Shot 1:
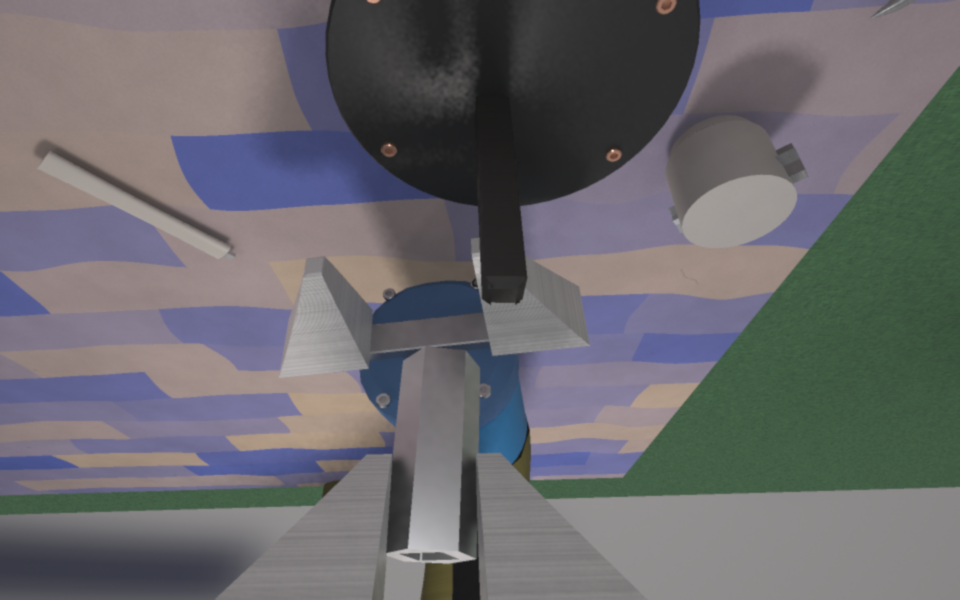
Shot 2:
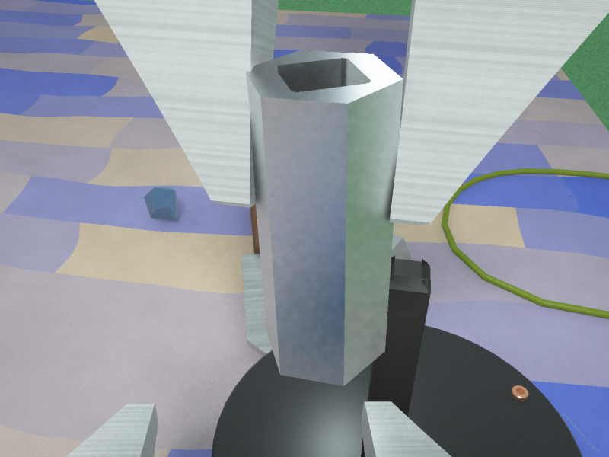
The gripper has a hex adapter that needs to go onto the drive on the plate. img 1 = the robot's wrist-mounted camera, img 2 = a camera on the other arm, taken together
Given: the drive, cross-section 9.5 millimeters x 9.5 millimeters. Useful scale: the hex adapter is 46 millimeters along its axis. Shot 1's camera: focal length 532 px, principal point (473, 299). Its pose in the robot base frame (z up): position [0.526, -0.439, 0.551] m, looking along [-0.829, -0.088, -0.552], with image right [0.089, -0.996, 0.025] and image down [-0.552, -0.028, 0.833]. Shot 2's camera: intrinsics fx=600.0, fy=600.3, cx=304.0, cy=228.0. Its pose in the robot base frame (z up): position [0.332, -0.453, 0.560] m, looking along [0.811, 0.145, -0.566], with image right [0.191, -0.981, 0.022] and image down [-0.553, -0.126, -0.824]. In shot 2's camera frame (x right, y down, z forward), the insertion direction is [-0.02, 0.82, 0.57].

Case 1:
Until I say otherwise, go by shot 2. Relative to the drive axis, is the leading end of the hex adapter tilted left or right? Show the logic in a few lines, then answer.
Leading end at (324, 342)
30 mm back along its center line: (322, 184)
If it were straight, that would be at (333, 185)
The difference has a component of 11.0 px left
At about 7.27 px/mm, that's 11.0 / 7.27 = 1.5 mm
Its tail end leans asin(1.5 / 30) = 3° that way, so its leading end points right
=> Right
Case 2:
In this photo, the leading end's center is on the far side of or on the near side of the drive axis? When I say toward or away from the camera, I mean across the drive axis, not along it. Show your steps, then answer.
Shot 2: leading end at (324, 342), drive at (408, 268)
Shot 1: leading end at (442, 363), drive at (504, 296)
Let g be the gap along the axis, d the offset away from shot 2's camera, and s the offset to the right in shot 2
s ≈ -13.5 mm
In shot 2 it looks -14.3 mm out along the axis: 0.79 g + 0.61 d + 0.04 s = -14.3
In shot 1 it looks 16.3 mm out along the axis: 0.83 g - 0.55 d + 0.08 s = 16.3
Solving: g = 3.2 mm, d = -26.7 mm
=> Near side
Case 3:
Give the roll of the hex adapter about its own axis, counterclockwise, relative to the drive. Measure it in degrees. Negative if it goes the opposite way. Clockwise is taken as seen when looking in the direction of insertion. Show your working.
Across its leading end, its midline runs from (273, 353) to (373, 331)
Matched to the drive, that would run from (272, 337) to (377, 347)
So it's rolled about 24° counterclockwise
=> 24
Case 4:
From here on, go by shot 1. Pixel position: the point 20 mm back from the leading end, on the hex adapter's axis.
(437, 438)
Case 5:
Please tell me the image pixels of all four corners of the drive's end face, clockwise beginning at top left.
(488, 285), (524, 286), (519, 305), (485, 305)
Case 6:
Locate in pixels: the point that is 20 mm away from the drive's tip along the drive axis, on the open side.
(510, 378)
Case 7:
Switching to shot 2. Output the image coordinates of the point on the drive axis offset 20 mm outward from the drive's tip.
(421, 182)
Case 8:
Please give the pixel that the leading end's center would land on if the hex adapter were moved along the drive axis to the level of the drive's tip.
(323, 356)
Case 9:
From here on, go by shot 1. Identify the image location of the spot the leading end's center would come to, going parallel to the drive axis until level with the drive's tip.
(442, 352)
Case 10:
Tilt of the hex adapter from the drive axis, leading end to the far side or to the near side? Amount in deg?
0°
